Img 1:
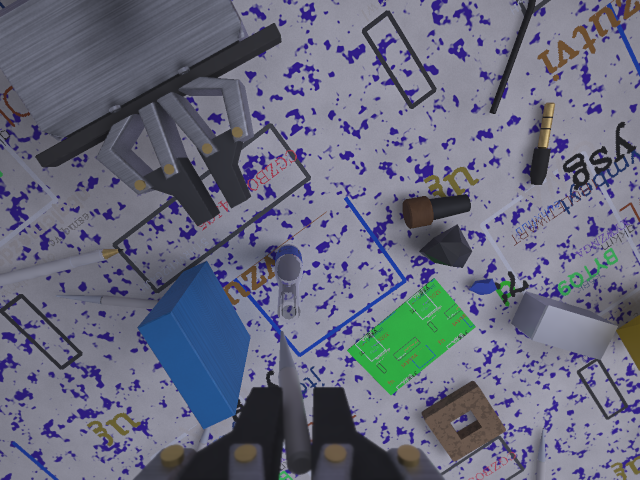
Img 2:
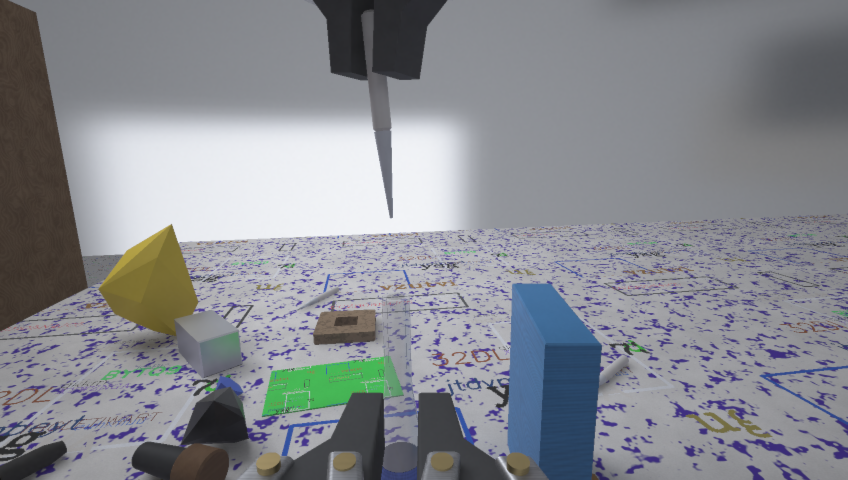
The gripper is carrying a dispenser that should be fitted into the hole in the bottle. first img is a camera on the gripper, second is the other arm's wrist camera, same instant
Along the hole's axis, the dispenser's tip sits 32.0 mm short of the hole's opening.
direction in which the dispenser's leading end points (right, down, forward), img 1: [-0.15, -0.23, 0.96]
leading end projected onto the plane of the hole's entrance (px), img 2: [394, 302]
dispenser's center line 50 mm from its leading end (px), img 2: [376, 72]
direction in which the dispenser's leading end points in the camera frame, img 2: [0.09, 0.98, 0.17]
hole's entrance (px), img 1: [288, 312]

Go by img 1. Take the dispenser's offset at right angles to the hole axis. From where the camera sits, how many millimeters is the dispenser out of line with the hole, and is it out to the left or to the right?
3 mm, to the left

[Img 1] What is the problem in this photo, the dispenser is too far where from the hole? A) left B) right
A
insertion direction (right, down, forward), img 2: [0.01, 0.98, 0.21]
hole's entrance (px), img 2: [395, 296]

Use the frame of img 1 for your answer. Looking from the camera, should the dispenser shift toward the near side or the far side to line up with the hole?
Far side

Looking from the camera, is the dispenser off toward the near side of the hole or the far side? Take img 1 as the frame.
Near side
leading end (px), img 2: [391, 218]

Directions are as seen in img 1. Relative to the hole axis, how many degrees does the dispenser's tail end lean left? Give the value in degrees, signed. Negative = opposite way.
-4.6

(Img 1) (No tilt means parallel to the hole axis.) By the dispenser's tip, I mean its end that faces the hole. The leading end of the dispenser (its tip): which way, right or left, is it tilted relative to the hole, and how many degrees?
Left, 4.6°
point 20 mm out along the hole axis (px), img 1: [288, 331]
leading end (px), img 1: [282, 332]

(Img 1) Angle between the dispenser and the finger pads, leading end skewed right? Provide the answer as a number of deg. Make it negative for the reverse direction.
-8.9
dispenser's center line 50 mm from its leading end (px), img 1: [293, 413]
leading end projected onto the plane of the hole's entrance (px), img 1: [283, 301]
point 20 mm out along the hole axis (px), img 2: [394, 246]

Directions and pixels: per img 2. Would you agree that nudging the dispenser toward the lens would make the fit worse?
Yes

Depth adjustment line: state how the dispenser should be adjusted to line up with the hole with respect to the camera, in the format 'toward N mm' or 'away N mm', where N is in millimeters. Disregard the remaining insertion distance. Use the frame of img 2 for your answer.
away 6 mm
